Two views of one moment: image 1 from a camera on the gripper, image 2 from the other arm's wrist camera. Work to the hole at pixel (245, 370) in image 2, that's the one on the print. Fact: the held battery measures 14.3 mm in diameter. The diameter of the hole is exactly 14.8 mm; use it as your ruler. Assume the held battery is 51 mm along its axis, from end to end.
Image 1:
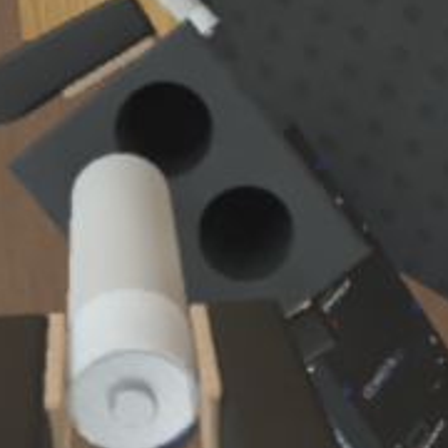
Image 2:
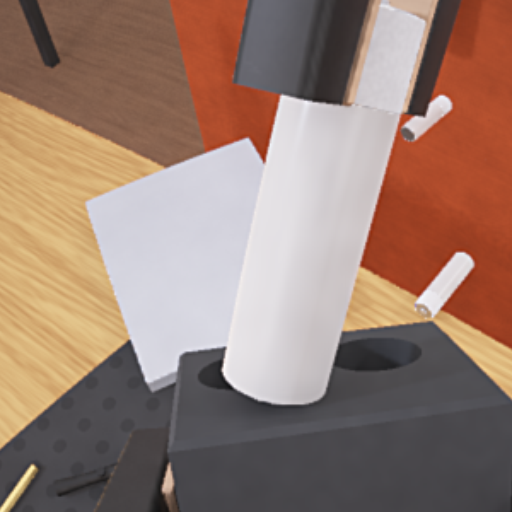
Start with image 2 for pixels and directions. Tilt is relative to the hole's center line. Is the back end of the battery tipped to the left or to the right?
right
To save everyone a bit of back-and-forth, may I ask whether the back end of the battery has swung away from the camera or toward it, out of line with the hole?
Toward
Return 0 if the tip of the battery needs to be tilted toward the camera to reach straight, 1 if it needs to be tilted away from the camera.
0
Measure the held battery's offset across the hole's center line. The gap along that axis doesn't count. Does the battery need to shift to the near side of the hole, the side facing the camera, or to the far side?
far
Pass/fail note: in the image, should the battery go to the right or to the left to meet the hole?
To the left
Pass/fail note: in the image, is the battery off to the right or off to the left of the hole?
Off to the right
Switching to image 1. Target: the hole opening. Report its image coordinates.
(163,130)
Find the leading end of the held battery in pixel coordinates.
(120,197)
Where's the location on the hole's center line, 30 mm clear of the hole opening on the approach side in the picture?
(155,149)
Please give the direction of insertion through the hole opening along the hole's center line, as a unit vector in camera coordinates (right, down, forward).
[0.05, -0.22, 0.97]
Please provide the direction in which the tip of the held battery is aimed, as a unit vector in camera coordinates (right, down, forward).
[-0.05, -0.50, 0.86]
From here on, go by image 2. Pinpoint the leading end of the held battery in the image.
(274,380)
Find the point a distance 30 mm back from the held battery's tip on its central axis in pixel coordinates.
(325,163)
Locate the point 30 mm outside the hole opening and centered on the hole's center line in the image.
(222,171)
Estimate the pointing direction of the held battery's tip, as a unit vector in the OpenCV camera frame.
[-0.24, 0.86, 0.45]
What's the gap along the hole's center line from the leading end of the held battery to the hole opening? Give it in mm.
2 mm
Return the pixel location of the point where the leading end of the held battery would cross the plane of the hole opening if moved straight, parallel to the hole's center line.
(275,394)
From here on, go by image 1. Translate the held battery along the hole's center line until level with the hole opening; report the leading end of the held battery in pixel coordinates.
(121,195)
